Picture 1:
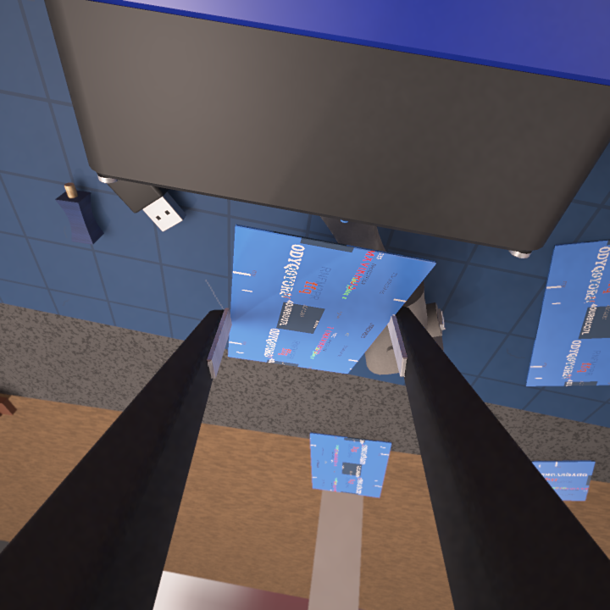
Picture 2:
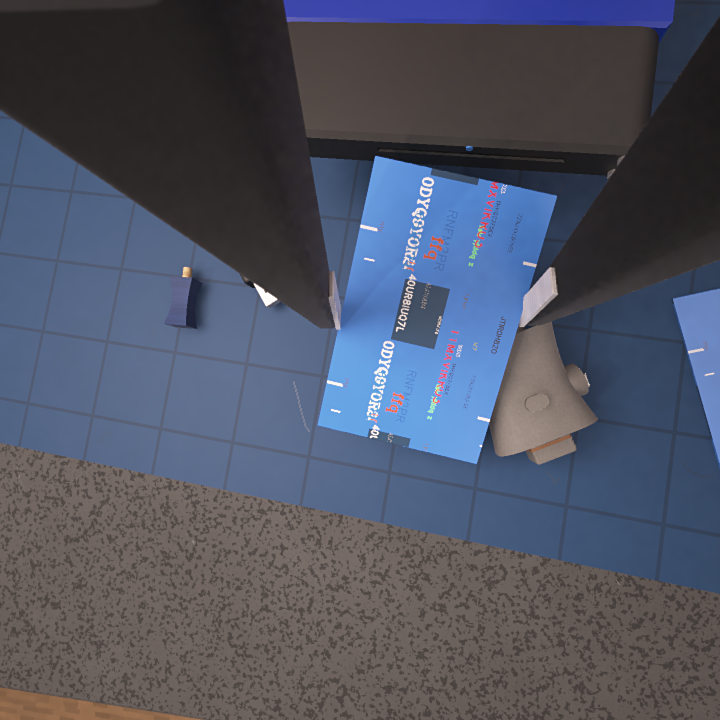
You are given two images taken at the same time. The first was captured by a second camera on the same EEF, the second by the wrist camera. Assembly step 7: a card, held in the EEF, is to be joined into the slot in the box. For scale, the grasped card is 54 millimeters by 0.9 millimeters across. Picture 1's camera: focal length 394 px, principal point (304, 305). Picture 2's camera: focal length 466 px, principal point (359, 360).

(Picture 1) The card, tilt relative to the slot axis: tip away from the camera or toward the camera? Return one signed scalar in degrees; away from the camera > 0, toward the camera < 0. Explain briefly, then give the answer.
Tip at (339, 244)
50 mm back along its center line: (303, 328)
If it were straight, that would be at (314, 363)
The difference has a component of 27.3 px away from the camera
At about 2.11 px/mm, that's 27.3 / 2.11 = 12.9 mm
Its rear end leans asin(12.9 / 50) = 15° that way, so its tip points toward the camera
Answer: -15
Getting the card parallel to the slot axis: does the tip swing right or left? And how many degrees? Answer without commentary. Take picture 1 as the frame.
7° left
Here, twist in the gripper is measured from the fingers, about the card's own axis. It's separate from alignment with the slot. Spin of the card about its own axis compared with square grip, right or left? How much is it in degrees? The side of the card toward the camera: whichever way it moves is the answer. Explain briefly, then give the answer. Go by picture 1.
Across its tip, its midline runs from (241, 225) to (431, 261)
Square in the fingers, that would run from (240, 231) to (430, 255)
So it's rolled about 4° left
Answer: 4° left
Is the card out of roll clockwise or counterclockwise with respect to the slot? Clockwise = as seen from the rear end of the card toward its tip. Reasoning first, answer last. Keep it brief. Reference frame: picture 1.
Across its tip, its midline runs from (241, 225) to (431, 261)
Matched to the slot, that would run from (243, 217) to (431, 270)
So it's rolled about 7° clockwise
Answer: clockwise
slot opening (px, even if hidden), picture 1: (345, 211)
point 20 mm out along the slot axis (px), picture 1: (333, 272)
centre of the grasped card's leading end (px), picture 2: (465, 175)
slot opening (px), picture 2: (468, 154)
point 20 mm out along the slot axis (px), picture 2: (459, 219)
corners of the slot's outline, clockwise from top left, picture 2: (382, 148), (560, 159), (559, 161), (382, 150)
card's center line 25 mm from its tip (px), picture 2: (443, 261)
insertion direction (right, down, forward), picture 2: [0.14, -0.99, 0.06]
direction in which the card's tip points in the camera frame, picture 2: [0.22, -0.95, -0.22]
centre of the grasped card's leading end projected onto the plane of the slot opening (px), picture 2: (469, 149)
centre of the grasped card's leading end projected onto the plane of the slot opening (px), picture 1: (344, 217)
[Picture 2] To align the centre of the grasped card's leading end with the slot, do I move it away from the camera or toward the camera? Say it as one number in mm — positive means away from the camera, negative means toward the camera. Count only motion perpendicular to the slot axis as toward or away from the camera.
3.0
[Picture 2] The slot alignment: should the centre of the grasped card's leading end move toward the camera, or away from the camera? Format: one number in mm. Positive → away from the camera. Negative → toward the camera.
3.0
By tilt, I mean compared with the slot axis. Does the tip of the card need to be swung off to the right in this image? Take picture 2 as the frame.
No.
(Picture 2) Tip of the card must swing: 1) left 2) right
1
